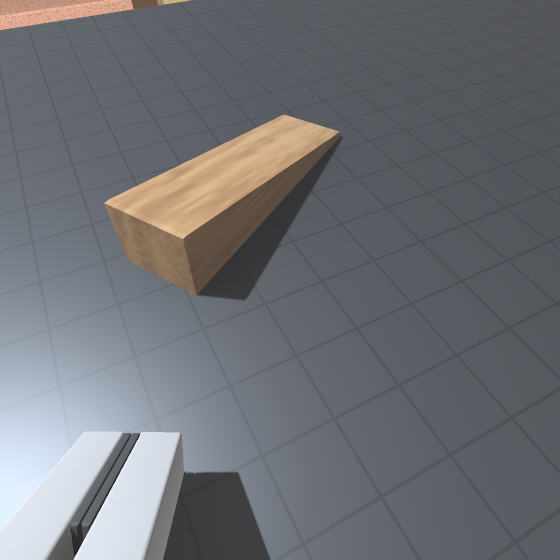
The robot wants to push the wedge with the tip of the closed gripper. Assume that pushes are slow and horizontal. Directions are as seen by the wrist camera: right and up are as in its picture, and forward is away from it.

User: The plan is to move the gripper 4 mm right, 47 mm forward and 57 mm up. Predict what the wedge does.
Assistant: It slides along with almost no turn.

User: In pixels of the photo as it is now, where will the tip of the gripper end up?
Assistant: (193, 229)

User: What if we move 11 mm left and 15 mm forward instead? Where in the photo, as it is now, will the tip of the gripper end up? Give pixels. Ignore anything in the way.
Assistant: (110, 429)
